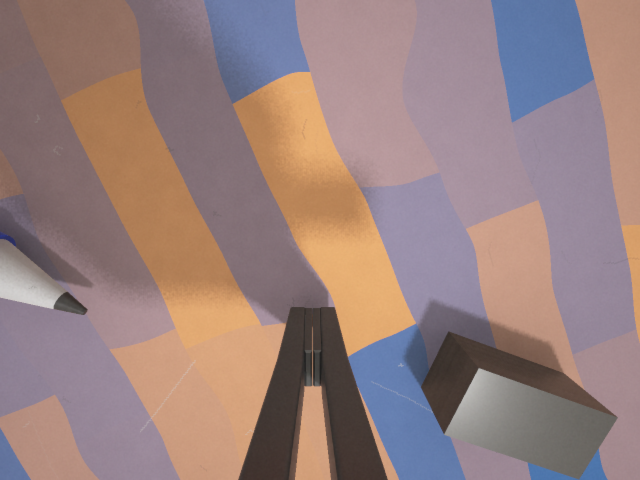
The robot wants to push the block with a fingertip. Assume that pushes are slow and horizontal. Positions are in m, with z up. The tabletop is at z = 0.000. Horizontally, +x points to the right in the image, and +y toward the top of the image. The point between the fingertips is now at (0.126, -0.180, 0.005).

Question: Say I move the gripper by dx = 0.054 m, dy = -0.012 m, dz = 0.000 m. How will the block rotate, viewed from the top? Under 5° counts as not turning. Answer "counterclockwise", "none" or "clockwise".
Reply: clockwise

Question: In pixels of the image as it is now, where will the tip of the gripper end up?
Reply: (481, 357)

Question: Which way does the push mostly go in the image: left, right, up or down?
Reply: right
